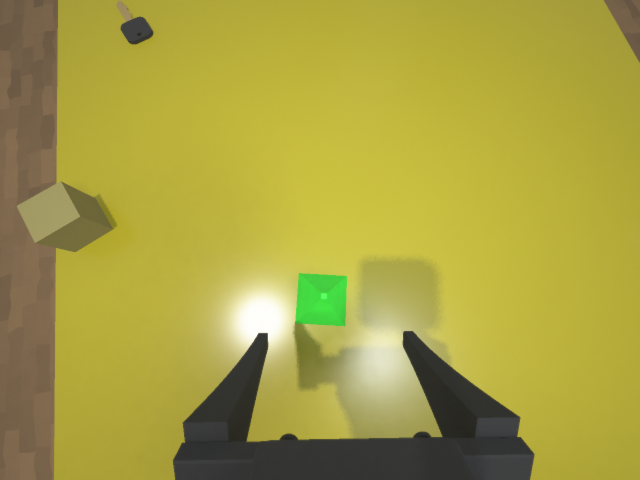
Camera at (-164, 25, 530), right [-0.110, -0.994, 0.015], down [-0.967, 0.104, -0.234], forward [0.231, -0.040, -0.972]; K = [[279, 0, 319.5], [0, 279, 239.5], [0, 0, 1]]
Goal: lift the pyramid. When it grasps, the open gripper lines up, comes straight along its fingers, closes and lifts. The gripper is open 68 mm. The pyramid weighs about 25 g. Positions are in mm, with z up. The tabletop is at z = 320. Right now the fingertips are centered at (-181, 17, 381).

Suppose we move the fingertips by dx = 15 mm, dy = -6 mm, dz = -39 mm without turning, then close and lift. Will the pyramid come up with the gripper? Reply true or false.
true

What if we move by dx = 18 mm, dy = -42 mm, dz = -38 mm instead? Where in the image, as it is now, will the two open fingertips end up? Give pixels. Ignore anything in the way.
(339, 296) and (442, 295)

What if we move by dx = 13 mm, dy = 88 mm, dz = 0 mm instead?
(89, 333) and (226, 332)
